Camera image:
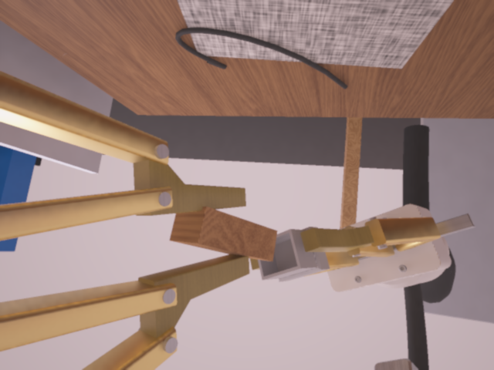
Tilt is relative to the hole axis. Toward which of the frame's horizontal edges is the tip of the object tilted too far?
Toward the bottom edge
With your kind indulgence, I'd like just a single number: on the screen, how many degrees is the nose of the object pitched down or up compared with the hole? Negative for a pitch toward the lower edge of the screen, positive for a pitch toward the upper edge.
-10°
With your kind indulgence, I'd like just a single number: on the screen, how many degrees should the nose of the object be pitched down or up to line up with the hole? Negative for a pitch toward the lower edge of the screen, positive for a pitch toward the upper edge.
+10°
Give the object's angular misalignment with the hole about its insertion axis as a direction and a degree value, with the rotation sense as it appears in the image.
clockwise 20 deg
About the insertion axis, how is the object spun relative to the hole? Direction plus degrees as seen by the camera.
CW 20°
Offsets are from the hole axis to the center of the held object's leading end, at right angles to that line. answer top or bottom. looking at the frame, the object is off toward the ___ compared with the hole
top
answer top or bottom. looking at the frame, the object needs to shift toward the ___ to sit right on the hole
bottom
